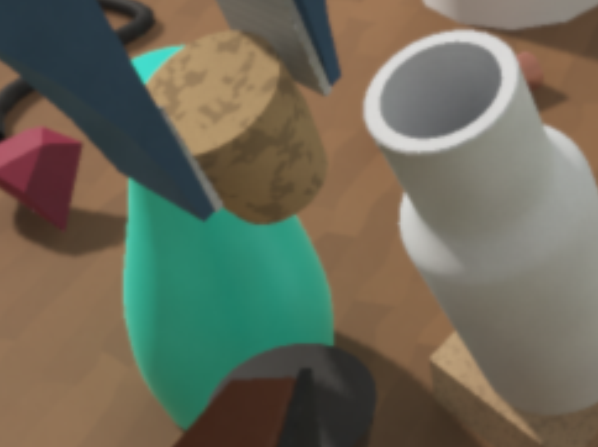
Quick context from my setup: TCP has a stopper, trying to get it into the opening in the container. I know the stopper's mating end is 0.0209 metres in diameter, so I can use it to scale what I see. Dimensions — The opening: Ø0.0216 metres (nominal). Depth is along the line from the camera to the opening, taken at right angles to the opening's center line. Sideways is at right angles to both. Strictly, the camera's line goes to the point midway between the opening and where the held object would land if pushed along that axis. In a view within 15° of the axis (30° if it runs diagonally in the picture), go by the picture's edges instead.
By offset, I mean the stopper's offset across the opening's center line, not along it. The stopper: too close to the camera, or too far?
Too close
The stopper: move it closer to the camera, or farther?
Farther
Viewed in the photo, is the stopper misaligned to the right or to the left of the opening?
Left
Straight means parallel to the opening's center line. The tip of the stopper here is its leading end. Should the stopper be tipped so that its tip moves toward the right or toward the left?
Its tip should move toward the left.
